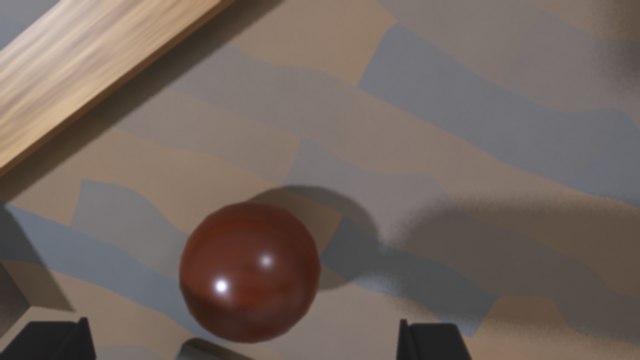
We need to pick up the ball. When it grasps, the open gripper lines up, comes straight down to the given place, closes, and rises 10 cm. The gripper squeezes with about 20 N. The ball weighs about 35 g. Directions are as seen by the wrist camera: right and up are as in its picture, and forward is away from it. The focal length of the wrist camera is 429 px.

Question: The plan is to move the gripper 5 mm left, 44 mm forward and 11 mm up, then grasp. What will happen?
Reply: It's held firmly, and lifts cleanly.

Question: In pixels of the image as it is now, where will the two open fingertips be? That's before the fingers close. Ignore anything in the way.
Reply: (142, 264) and (364, 266)

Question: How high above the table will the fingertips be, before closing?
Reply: 12 mm

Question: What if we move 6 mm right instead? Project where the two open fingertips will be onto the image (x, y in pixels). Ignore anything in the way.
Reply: (115, 337) and (419, 338)

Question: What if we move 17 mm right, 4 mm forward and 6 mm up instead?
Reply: (160, 310) and (455, 312)

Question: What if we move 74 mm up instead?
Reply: (93, 67) and (397, 71)
